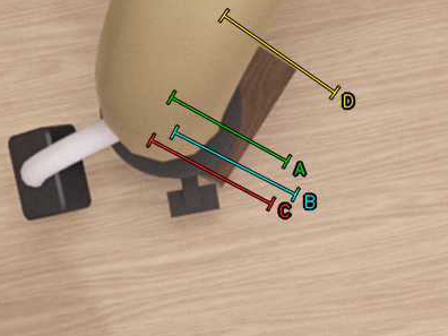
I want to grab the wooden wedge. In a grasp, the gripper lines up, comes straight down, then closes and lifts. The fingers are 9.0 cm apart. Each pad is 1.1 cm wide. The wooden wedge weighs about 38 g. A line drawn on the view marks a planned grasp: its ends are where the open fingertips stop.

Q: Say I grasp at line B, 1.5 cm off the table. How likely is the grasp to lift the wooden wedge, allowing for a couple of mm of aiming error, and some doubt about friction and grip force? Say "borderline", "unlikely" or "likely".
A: likely
